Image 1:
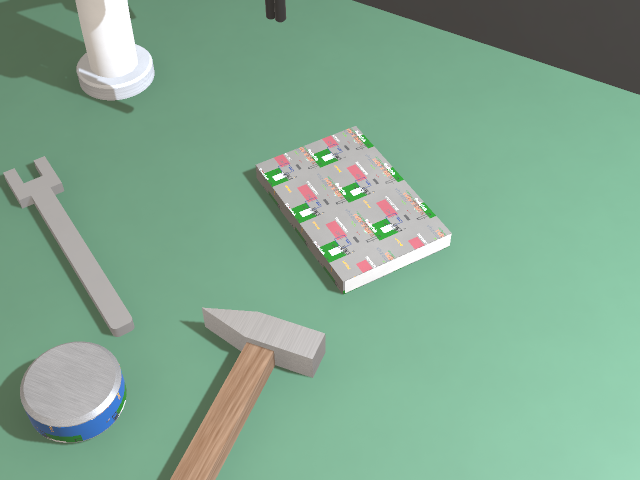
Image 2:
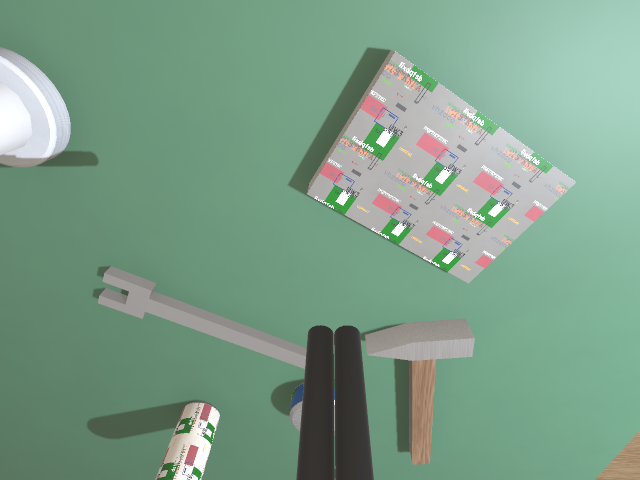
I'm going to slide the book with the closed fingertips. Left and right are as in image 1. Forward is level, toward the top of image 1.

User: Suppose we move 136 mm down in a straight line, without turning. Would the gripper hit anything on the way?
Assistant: No
